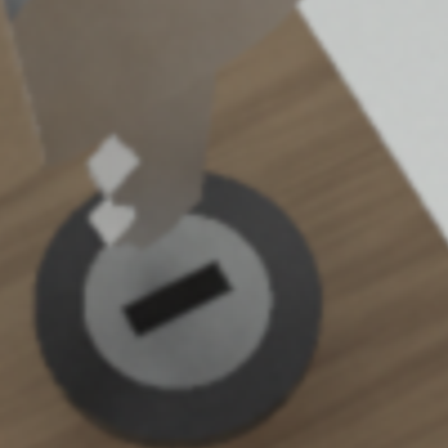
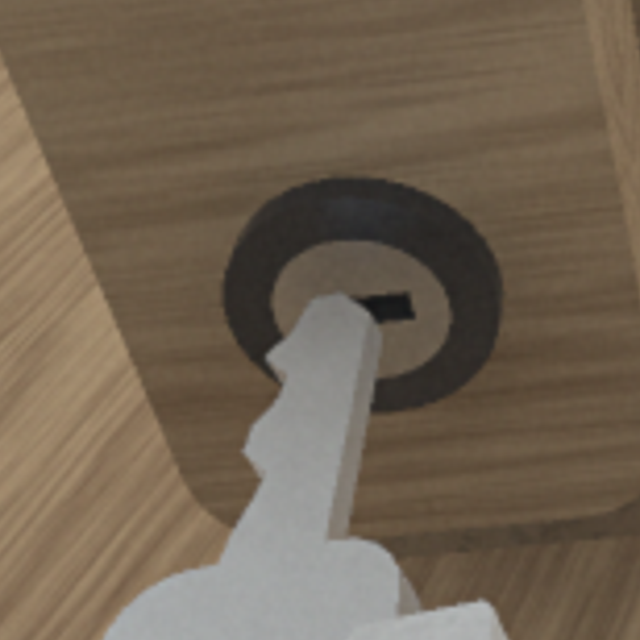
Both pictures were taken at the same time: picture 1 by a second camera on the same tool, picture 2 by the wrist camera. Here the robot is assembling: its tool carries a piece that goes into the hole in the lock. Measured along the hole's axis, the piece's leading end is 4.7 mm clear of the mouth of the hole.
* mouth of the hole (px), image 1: [177, 299]
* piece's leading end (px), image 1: [145, 229]
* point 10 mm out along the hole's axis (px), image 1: [173, 243]
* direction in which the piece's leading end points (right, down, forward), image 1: [-0.18, 0.26, 0.95]
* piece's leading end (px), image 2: [333, 307]
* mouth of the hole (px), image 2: [361, 310]
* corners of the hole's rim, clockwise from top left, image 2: [306, 302], [408, 291], [416, 319], [316, 329]
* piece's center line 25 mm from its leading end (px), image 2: [271, 585]
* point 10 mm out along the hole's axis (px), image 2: [338, 397]
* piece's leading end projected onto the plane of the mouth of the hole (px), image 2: [344, 269]
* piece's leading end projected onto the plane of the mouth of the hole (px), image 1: [147, 255]
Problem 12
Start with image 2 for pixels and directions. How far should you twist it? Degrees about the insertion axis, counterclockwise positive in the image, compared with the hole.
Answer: -8.3
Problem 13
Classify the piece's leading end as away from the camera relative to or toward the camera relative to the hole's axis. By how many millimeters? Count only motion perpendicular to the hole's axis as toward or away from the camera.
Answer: toward, 4 mm
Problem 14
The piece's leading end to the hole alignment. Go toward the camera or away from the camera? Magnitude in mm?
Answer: away, 4 mm
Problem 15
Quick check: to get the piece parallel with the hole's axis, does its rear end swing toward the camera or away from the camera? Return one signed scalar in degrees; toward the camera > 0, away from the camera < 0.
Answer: 4.1
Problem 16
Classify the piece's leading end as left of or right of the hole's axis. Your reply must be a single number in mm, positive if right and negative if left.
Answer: -2
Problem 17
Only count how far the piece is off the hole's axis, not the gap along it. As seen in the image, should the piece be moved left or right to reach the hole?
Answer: Right
